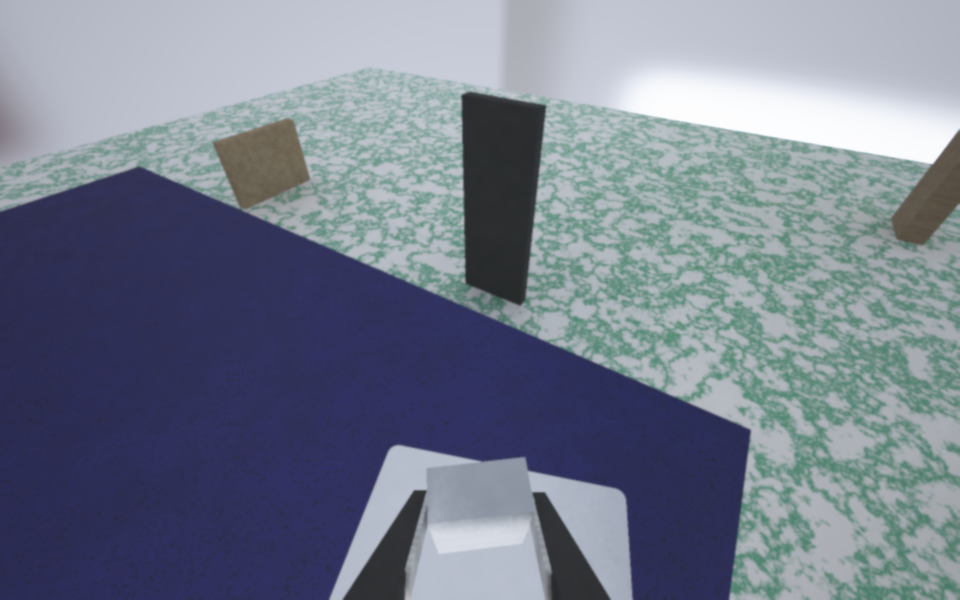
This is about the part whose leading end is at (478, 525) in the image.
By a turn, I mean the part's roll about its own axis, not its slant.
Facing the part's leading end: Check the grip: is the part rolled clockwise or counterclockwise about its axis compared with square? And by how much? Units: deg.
Clockwise, 7 degrees
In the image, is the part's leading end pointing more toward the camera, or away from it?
Away
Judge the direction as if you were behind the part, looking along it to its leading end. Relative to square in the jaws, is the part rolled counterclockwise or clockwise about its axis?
Counterclockwise
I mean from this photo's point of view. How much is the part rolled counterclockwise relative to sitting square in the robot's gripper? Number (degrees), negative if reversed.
7
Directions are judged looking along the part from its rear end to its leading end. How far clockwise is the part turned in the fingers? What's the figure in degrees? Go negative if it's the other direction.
-7
